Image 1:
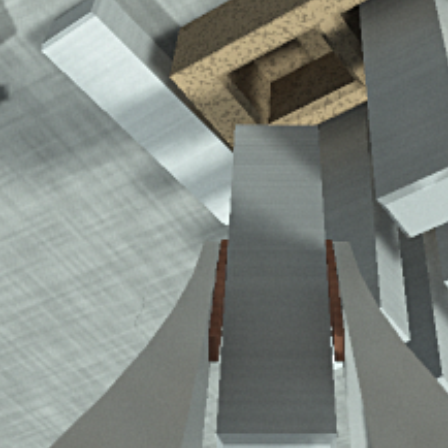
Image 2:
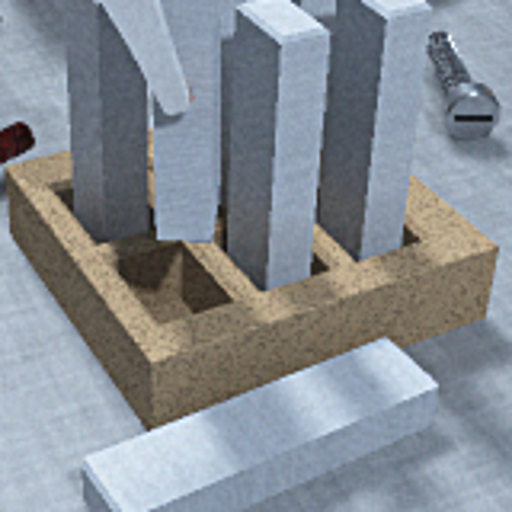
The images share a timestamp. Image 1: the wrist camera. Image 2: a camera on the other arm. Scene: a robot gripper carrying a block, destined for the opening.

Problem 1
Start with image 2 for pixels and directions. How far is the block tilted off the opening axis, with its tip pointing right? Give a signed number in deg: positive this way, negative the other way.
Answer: 1
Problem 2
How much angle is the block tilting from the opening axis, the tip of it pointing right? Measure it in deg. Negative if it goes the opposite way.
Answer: 1
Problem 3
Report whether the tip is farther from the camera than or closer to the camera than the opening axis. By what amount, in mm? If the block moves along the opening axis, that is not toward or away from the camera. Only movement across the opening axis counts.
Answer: 3.0 mm closer
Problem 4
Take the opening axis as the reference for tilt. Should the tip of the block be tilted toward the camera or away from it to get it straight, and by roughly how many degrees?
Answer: Away from the camera, 2°
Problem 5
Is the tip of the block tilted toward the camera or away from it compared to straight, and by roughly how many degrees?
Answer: Toward the camera, 2°
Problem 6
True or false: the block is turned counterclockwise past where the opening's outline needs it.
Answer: False
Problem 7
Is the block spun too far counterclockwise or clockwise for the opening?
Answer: Clockwise
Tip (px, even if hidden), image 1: (276, 142)
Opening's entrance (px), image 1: (290, 81)
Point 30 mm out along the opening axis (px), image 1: (288, 176)
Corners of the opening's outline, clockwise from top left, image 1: (225, 78), (314, 31), (355, 84), (268, 128)
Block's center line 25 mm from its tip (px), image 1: (276, 229)
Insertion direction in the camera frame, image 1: [0.03, -0.54, 0.84]
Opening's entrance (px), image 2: (171, 275)
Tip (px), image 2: (189, 220)
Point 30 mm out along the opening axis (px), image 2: (171, 150)
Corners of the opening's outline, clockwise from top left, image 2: (109, 256), (181, 235), (235, 295), (159, 320)
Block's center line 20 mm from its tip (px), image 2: (188, 130)
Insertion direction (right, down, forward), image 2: [-0.02, 0.80, 0.60]
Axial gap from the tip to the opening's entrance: 15.9 mm
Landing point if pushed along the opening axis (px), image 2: (188, 285)
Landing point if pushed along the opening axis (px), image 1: (278, 95)
